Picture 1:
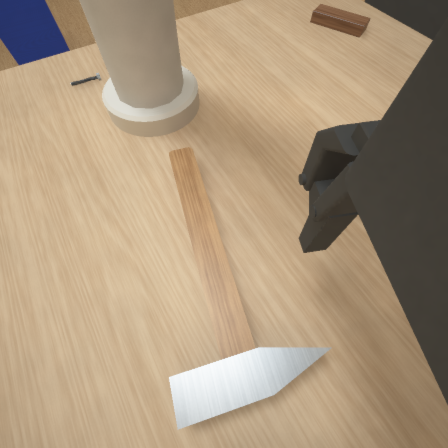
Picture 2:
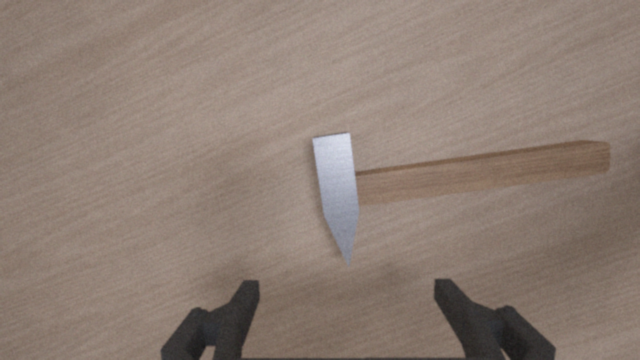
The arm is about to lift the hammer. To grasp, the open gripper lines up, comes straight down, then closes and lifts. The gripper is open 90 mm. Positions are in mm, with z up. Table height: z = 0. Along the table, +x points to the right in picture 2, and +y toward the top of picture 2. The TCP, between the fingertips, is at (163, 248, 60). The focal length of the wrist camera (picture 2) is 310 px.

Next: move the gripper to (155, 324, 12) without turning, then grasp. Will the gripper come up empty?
No
